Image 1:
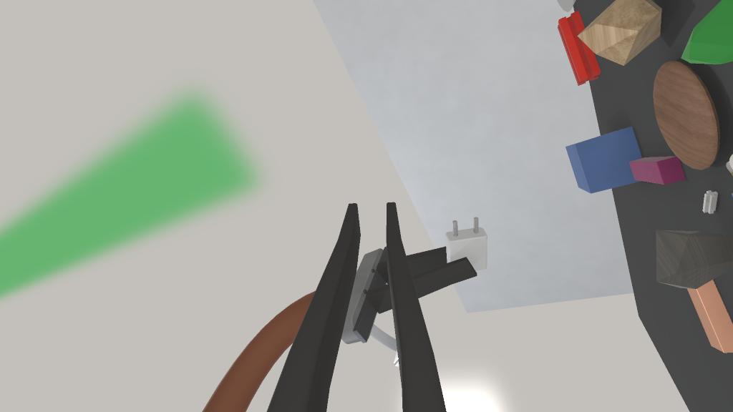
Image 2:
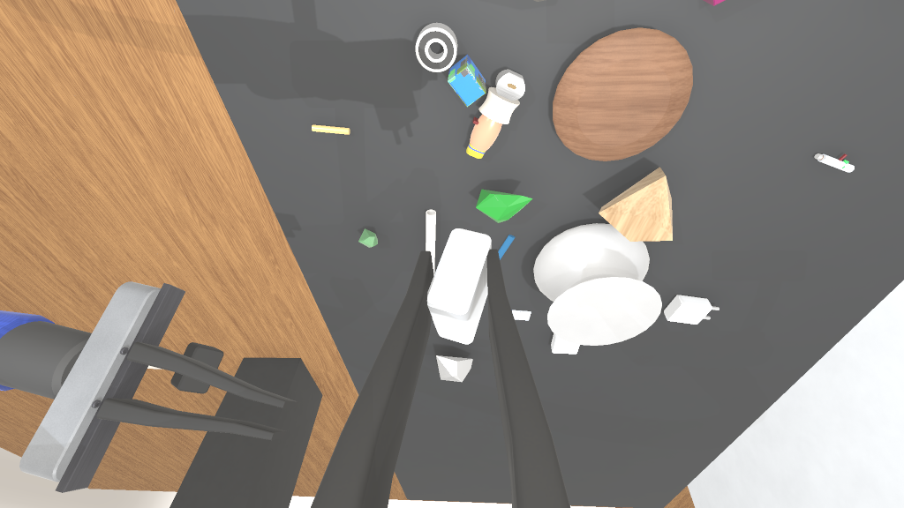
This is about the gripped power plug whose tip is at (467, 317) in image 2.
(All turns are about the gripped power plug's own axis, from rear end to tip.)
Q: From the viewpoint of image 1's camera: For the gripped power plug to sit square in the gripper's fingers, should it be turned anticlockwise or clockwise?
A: Clockwise
